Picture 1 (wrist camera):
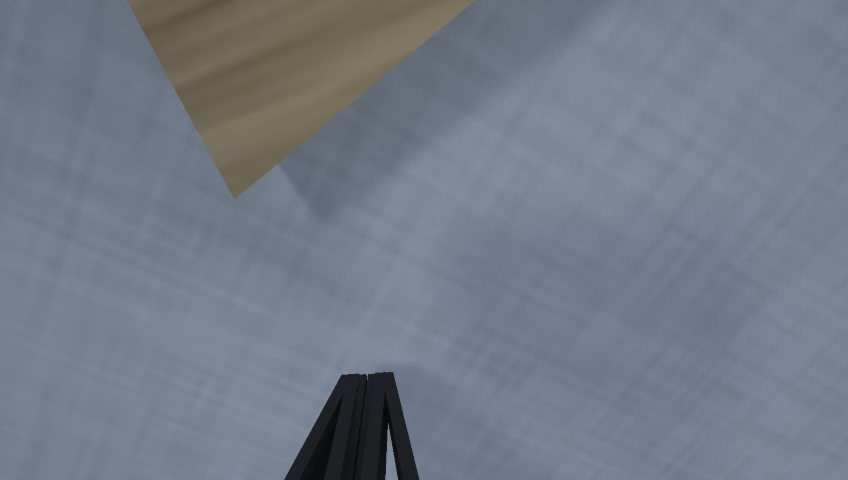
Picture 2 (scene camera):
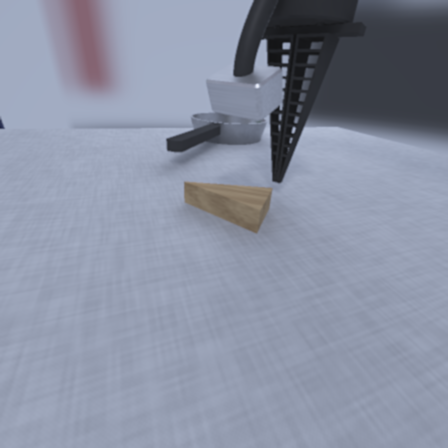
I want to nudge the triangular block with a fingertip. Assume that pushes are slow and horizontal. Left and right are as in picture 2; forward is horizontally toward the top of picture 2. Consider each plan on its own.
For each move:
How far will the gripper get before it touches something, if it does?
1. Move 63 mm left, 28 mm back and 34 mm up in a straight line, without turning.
All the way
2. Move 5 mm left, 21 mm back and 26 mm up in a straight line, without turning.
All the way
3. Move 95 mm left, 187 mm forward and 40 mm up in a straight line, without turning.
All the way
